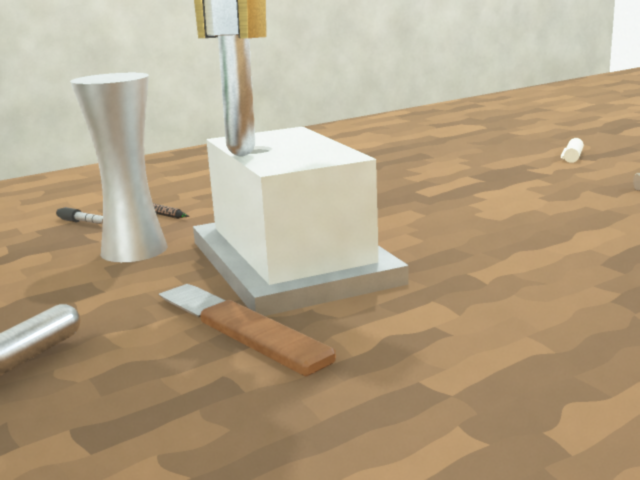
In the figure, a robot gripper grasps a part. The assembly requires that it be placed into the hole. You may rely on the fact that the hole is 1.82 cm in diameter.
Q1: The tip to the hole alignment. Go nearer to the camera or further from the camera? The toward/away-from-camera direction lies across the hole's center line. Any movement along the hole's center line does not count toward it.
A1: Further

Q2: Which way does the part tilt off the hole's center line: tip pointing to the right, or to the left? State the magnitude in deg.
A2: Left, 1.2°

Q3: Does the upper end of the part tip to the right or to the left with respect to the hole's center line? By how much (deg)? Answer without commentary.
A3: Right, 1.2°

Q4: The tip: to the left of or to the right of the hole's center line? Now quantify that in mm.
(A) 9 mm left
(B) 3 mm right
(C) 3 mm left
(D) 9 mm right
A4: A

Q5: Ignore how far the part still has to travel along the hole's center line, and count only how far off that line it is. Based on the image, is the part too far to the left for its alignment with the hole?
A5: Yes

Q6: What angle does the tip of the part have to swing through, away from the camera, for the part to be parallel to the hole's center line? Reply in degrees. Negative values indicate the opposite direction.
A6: +2.4
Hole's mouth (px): [255, 149]
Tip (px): [241, 155]
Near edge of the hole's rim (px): [255, 153]
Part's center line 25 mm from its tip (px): [238, 113]
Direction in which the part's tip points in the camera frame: [0.03, 0.95, 0.30]

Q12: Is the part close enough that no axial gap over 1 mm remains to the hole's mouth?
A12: Yes
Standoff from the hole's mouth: 1 mm
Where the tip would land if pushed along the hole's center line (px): [241, 156]
